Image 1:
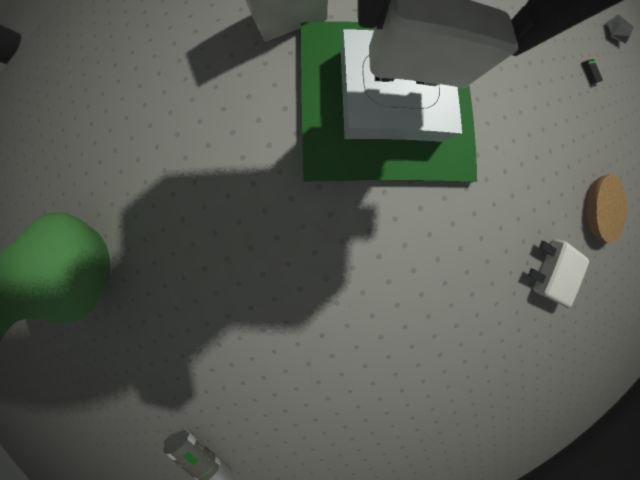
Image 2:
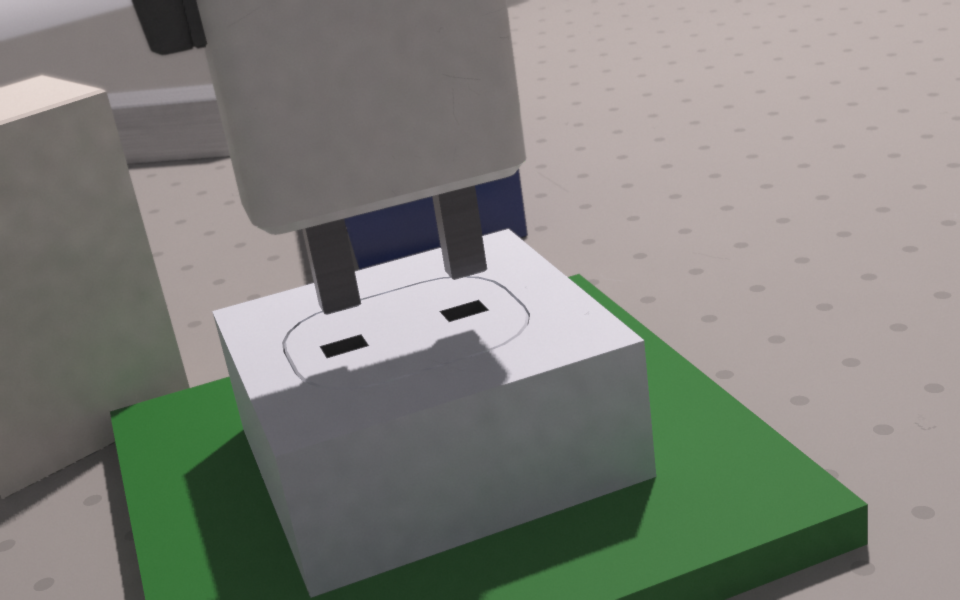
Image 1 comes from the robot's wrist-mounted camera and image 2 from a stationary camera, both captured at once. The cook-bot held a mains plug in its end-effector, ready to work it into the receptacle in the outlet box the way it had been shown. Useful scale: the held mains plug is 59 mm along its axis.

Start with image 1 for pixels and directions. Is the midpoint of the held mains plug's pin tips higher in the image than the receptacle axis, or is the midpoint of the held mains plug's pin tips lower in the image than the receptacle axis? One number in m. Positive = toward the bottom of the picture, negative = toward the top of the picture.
0.0048
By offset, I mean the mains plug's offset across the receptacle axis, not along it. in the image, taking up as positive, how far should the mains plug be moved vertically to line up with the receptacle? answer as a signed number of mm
+4.8 mm
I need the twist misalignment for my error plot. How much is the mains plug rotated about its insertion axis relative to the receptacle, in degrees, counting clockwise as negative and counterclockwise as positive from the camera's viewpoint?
-1.6°
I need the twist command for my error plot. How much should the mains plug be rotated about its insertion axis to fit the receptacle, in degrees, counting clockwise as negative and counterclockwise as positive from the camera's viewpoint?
1.6°
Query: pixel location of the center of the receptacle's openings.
(402, 78)
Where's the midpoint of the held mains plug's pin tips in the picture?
(408, 80)
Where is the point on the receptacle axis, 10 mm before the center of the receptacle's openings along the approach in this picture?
(407, 70)
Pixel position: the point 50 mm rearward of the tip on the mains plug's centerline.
(449, 27)
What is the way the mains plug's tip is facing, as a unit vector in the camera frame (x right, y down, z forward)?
[0.00, -0.13, 0.99]
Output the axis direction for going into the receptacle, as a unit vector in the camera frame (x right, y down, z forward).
[0.00, -0.13, 0.99]
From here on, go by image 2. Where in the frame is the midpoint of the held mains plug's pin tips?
(404, 289)
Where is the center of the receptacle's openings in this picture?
(404, 328)
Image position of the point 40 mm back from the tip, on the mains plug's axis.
(360, 53)
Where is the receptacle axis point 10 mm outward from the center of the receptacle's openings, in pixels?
(395, 276)
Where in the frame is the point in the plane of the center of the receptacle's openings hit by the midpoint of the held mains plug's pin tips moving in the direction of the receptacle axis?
(413, 339)
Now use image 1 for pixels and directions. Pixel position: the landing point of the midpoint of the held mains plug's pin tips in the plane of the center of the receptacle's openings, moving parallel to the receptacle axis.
(403, 86)
